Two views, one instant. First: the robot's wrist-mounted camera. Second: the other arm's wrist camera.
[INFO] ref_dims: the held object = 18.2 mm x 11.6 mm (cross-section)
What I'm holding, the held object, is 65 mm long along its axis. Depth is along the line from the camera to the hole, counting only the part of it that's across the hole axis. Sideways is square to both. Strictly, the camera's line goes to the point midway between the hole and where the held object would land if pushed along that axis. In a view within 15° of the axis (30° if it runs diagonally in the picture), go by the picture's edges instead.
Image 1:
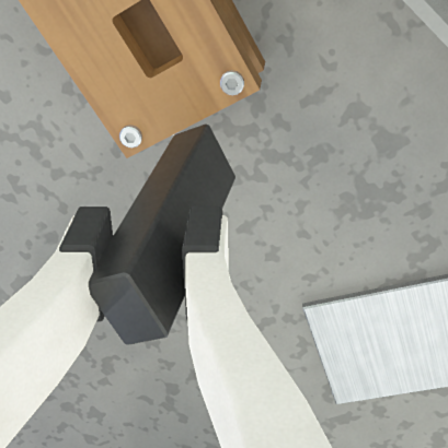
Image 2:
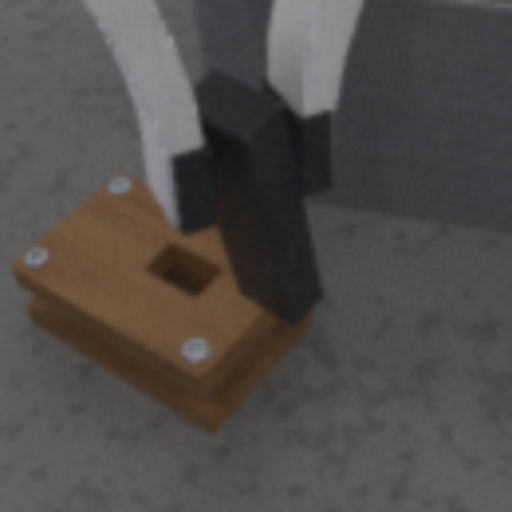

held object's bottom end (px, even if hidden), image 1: [205, 156]
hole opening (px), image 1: [147, 39]
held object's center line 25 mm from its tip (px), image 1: [179, 206]
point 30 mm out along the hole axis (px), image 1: [122, 77]
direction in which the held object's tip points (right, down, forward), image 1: [0.25, -0.62, 0.75]
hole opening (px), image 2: [183, 269]
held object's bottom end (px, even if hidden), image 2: [281, 294]
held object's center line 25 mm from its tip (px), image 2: [263, 230]
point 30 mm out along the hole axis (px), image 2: [165, 183]
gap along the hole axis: 10 mm
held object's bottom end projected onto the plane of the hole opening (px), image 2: [284, 322]
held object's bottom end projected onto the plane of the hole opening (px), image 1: [209, 141]

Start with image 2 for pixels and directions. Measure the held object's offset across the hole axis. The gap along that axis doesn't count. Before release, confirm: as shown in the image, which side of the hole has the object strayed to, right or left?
Right

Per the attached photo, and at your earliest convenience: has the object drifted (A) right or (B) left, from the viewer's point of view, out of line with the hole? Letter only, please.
A

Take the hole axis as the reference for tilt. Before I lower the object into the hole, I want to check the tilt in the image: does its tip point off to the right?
Yes

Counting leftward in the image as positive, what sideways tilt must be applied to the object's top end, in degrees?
-6°

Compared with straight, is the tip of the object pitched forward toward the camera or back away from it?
The tip is pitched back away from the camera.

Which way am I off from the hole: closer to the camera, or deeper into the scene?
Closer to the camera.

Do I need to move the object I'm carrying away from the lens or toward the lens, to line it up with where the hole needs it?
I need to move it away from the lens.

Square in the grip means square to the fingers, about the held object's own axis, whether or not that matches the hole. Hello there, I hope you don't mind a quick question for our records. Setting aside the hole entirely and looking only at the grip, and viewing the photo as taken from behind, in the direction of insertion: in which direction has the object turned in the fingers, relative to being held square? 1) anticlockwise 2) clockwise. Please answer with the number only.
1

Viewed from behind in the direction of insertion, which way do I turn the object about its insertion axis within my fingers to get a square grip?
Clockwise

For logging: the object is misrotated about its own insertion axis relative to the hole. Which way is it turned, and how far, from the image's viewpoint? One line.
clockwise 5 degrees

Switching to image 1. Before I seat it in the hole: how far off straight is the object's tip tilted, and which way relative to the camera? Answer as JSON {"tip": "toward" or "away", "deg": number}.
{"tip": "toward", "deg": 8}

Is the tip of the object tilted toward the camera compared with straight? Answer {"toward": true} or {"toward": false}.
{"toward": true}

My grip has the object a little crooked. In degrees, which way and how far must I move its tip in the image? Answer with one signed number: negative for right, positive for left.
4°

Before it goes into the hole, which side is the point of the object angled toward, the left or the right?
It's angled toward the right.
